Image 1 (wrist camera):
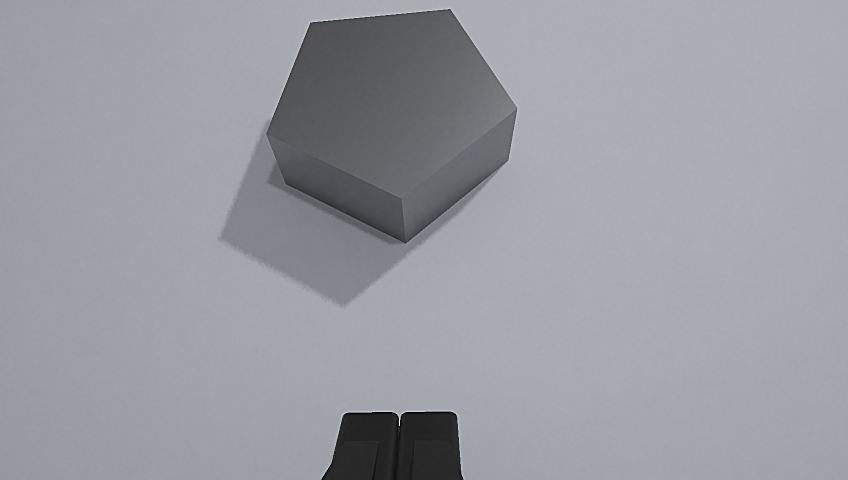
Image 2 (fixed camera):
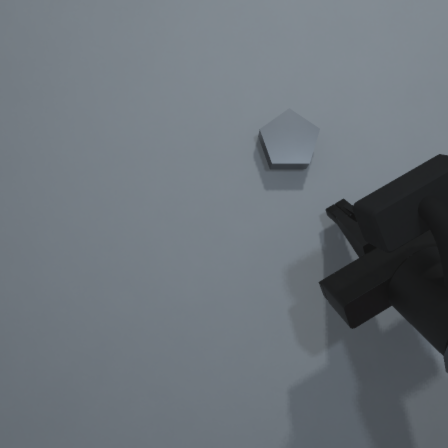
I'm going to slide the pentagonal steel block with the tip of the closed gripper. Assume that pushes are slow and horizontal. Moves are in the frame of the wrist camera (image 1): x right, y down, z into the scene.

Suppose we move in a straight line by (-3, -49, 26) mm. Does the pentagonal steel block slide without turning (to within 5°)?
Yes

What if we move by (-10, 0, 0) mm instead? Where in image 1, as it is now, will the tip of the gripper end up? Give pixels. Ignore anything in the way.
(335, 432)

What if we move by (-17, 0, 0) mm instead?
(291, 432)
